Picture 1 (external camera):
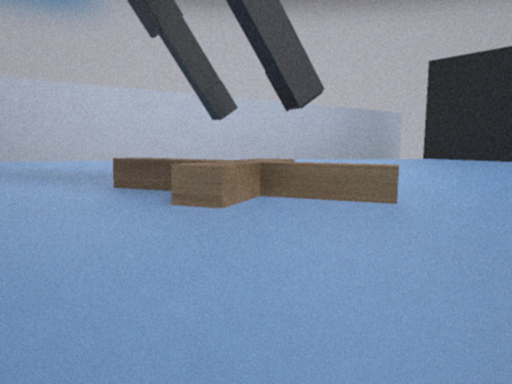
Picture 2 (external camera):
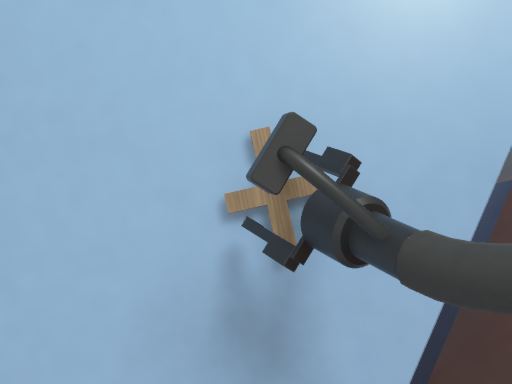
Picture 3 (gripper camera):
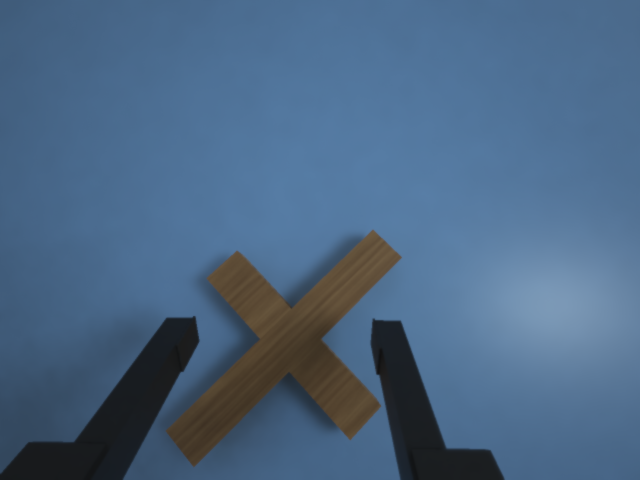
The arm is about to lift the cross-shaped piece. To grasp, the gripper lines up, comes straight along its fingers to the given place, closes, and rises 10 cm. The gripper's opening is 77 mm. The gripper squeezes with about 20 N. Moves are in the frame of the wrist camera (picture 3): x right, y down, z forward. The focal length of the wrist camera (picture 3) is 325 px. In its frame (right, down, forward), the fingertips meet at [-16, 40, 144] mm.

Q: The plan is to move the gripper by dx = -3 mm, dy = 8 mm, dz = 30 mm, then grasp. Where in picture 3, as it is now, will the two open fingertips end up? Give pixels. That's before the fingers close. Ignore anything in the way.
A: [213, 329] and [357, 331]

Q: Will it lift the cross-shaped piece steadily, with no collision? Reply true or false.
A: true
